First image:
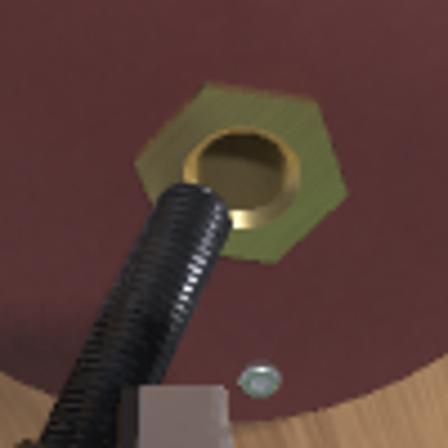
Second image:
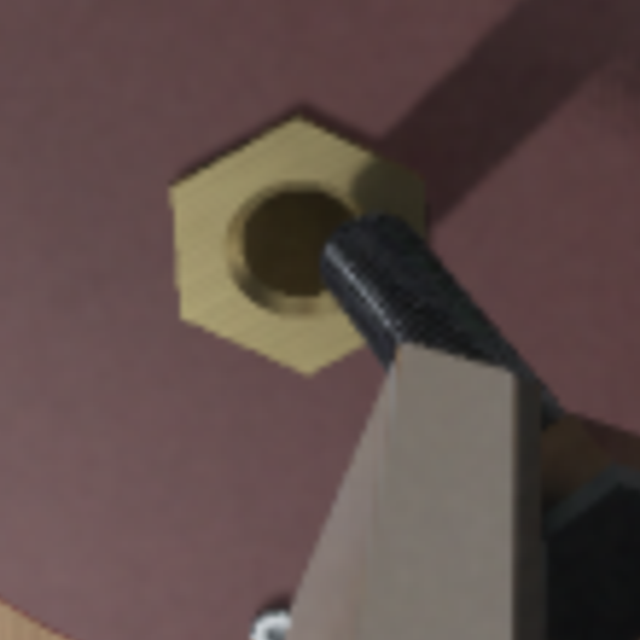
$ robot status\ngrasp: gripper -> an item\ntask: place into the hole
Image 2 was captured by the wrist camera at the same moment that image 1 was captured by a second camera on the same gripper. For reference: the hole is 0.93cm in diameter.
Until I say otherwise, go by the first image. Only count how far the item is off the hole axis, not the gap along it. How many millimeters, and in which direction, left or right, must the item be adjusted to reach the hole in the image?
5 mm, right

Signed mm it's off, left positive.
5 mm

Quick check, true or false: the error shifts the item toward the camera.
False

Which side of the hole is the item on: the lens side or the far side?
the far side

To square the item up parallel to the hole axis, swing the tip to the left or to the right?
Left

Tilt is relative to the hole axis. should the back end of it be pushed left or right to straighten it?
right

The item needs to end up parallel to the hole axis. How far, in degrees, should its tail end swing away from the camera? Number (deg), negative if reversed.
-5

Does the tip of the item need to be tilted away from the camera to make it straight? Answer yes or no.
yes
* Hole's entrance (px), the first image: (241, 179)
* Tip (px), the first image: (195, 212)
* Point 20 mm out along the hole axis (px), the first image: (247, 304)
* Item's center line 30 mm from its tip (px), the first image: (92, 428)
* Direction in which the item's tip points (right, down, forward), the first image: [0.31, -0.75, 0.59]
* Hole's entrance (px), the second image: (302, 249)
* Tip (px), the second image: (369, 257)
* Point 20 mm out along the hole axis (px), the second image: (291, 376)
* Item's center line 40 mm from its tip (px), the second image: (580, 527)
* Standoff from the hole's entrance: 3 mm
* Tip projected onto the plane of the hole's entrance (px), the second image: (369, 242)
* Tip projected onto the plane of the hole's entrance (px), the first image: (195, 197)
